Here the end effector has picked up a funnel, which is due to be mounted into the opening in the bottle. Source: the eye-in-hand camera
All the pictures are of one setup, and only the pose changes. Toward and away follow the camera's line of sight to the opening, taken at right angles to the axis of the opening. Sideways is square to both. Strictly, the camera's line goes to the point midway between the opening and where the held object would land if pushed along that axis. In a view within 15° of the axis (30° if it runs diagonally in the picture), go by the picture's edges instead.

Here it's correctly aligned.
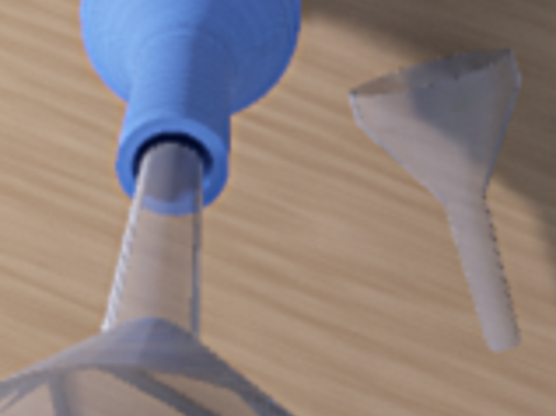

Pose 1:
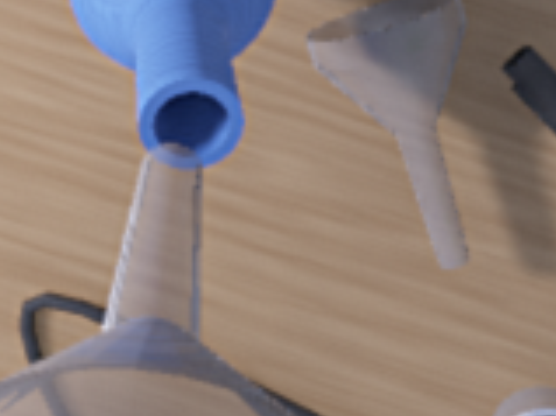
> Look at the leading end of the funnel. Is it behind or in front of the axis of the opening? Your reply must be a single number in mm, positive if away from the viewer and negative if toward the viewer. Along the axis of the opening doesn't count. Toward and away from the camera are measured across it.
-0.8

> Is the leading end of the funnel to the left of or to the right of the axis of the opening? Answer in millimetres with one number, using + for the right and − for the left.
-4.4

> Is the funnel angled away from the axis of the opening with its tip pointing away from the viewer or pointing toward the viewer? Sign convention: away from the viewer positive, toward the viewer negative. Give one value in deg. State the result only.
4

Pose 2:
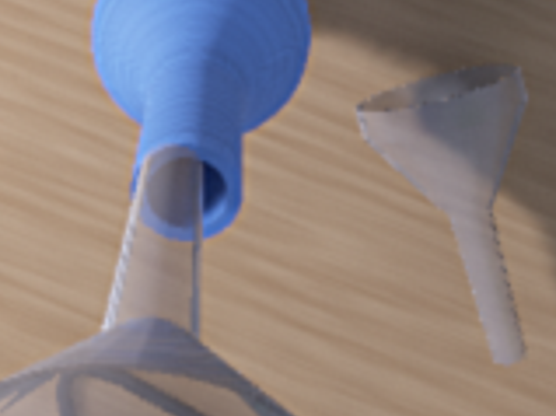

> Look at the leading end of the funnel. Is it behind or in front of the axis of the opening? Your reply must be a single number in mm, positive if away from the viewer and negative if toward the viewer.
-5.1

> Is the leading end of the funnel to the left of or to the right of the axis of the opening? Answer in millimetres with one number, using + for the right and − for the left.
-3.1

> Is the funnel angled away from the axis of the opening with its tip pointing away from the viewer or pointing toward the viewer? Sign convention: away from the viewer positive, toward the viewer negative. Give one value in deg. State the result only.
0

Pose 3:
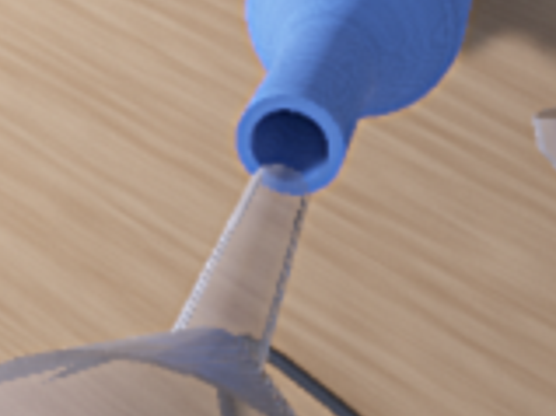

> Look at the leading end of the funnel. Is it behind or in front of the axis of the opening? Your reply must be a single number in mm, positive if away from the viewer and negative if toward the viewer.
5.1

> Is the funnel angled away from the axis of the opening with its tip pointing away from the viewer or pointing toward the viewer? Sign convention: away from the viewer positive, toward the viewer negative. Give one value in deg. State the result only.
2

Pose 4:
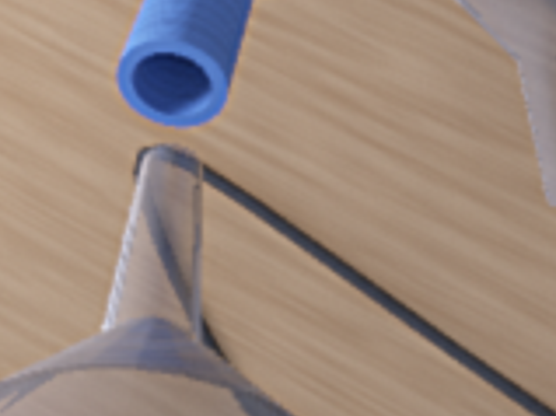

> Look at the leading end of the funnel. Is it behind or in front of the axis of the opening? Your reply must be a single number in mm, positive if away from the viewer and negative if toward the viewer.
11.1

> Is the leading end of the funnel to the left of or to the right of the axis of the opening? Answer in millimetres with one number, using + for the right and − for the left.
4.8

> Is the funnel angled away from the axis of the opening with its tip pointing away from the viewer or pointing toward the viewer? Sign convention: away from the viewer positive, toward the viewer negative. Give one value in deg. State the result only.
17

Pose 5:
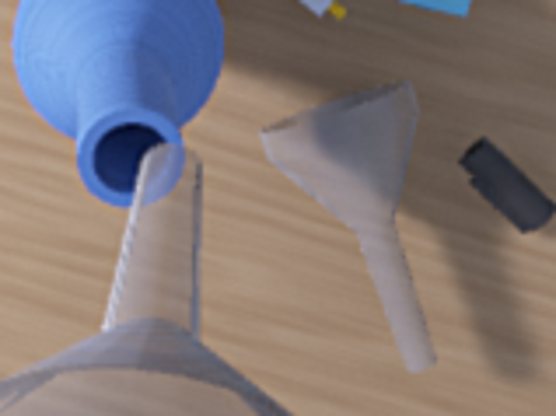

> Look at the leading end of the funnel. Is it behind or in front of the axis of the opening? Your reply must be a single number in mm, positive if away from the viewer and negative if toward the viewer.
-2.1

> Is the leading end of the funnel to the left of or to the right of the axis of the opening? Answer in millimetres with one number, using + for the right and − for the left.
7.1

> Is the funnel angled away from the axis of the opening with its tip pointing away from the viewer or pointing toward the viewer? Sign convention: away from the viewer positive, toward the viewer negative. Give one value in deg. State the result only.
-5

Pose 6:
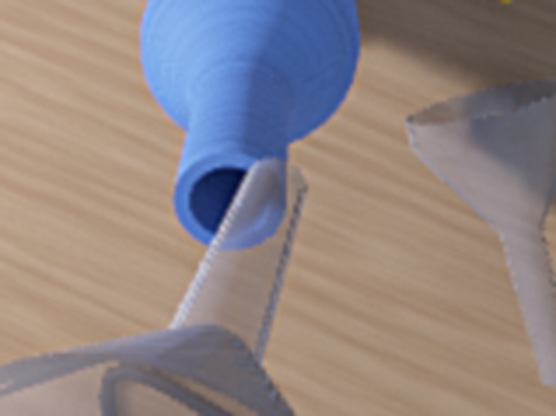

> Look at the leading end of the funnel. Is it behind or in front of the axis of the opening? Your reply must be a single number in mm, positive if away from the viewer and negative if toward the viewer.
-5.0

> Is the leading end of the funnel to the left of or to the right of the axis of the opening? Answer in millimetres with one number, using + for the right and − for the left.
8.1

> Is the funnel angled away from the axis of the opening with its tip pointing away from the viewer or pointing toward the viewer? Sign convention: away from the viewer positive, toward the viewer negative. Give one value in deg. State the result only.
0

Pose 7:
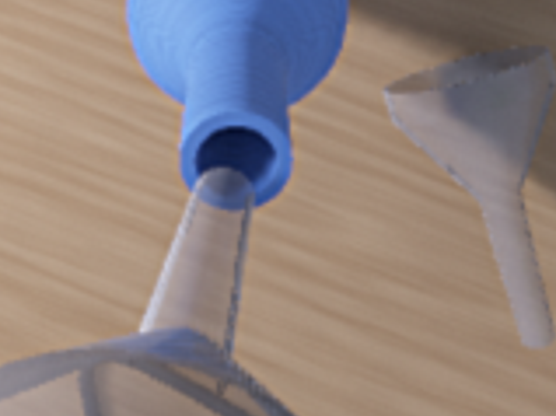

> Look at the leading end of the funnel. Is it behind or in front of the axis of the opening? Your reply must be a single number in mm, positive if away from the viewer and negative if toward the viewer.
5.8

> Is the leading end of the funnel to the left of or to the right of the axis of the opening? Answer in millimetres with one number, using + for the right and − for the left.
-2.0

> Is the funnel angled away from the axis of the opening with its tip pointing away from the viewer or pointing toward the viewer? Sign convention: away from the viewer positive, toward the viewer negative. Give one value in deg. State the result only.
3
